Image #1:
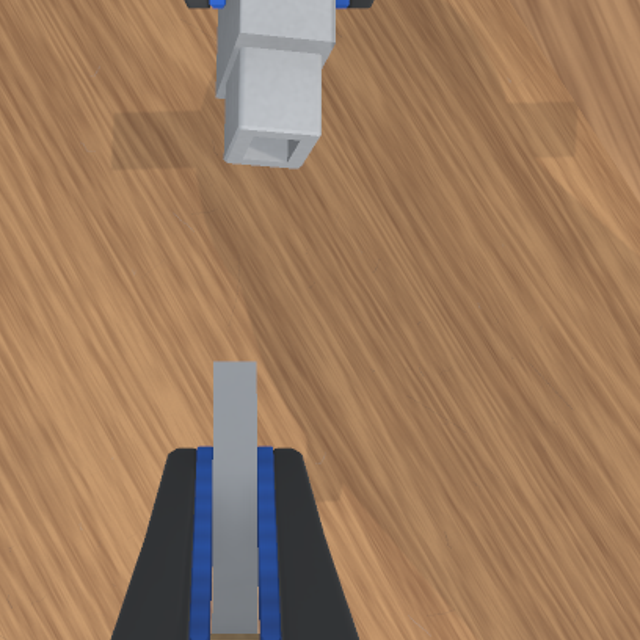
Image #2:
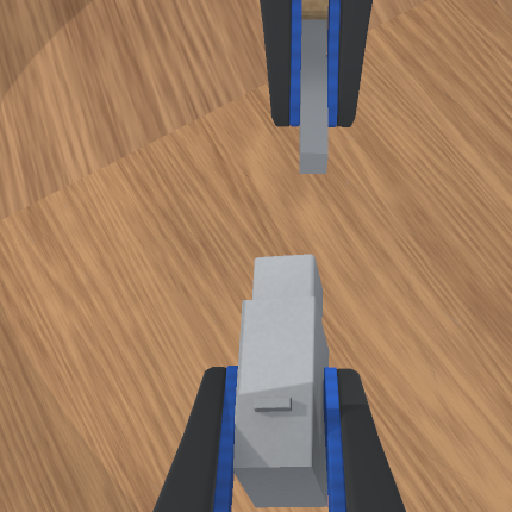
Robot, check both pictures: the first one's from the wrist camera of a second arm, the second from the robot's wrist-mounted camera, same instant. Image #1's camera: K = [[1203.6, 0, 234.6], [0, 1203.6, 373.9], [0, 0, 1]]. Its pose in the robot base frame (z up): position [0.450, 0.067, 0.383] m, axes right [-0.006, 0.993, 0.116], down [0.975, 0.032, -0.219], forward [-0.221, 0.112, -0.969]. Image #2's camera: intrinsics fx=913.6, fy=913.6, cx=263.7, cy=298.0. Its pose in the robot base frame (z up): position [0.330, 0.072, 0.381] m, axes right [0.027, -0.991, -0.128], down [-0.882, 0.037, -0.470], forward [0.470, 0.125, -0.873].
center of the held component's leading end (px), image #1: (271, 149)
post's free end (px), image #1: (235, 369)
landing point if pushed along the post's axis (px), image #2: (290, 144)
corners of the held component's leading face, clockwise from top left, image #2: (253, 256), (314, 252), (323, 289), (266, 292)
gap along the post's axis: 23.2 mm
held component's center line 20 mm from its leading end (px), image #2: (285, 396)

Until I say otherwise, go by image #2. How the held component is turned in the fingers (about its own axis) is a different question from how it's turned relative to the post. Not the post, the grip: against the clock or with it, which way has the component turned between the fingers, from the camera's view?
against

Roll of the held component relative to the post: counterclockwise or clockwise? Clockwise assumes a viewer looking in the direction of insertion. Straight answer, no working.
counterclockwise
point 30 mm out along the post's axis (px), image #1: (235, 117)
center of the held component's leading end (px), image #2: (289, 273)
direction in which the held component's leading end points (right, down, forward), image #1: [-0.02, 0.98, -0.19]
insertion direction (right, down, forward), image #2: [0.02, -0.91, 0.42]
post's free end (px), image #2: (313, 163)

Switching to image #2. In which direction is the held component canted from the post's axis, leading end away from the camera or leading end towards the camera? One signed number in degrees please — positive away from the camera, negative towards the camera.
5
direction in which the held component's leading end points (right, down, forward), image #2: [0.04, -0.87, 0.50]
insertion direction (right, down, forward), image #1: [0.00, 0.96, -0.27]
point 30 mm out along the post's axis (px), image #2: (314, 329)
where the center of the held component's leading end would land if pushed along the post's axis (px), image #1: (272, 355)

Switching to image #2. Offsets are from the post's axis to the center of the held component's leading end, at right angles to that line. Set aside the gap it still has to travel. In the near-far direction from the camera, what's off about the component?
It's too near the camera.

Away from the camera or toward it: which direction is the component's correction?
Away from the camera.

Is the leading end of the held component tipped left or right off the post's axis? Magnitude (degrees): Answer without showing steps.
1° right

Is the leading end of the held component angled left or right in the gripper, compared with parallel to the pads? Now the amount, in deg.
1° right
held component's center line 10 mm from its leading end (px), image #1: (272, 63)

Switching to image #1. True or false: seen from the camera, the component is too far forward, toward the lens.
True

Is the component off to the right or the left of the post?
It's off to the right.
